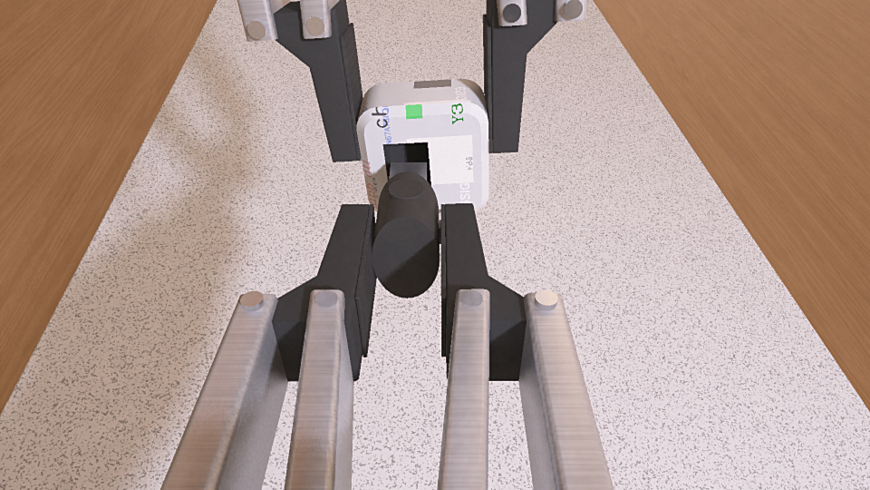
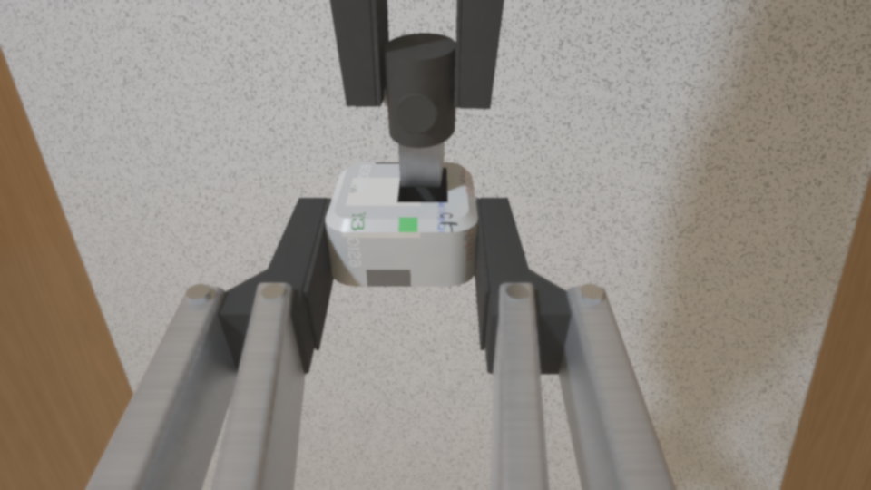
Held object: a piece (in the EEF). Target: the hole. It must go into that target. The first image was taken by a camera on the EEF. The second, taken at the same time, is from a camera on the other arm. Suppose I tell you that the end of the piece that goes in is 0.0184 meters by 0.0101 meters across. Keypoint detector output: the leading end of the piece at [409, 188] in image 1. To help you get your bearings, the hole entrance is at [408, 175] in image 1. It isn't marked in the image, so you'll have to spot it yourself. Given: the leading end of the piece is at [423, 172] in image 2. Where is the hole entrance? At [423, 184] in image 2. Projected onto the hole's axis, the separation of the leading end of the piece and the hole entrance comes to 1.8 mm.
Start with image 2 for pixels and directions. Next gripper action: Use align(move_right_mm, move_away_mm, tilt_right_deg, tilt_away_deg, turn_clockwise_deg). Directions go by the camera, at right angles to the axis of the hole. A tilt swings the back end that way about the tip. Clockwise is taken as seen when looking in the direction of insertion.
align(-0.1, -3.4, 1, 0, -4)
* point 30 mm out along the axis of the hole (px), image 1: [404, 238]
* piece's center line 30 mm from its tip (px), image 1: [406, 253]
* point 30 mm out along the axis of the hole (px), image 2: [421, 68]
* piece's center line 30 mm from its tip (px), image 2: [420, 56]
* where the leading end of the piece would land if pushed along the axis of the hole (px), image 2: [423, 178]
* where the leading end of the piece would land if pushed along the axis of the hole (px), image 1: [409, 184]

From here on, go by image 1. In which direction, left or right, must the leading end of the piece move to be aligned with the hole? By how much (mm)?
left, 1 mm
